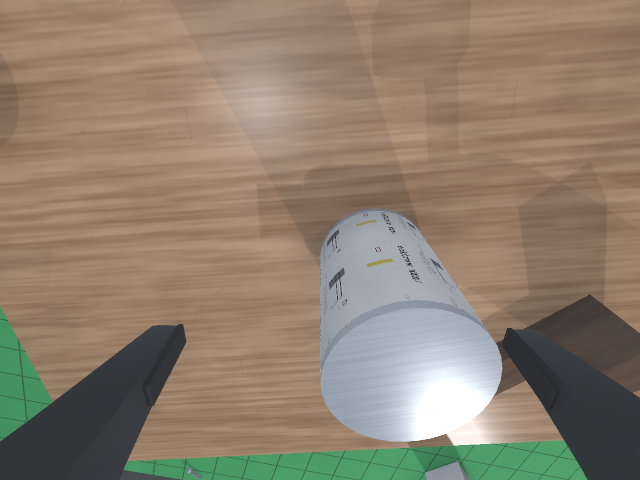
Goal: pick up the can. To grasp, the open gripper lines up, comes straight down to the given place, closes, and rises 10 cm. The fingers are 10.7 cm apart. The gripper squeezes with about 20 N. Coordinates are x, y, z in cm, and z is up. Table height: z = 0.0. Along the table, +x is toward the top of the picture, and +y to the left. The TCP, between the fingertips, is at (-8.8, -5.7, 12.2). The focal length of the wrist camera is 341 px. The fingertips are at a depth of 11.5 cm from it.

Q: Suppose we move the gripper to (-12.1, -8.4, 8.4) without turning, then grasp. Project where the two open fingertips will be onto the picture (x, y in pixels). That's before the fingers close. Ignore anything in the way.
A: (281, 334) and (505, 337)

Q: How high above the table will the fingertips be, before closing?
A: 8.4 cm

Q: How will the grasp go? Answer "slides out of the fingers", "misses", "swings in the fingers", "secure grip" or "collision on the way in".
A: secure grip

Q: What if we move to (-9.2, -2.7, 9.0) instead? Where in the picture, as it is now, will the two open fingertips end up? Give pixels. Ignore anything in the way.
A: (143, 290) and (394, 293)
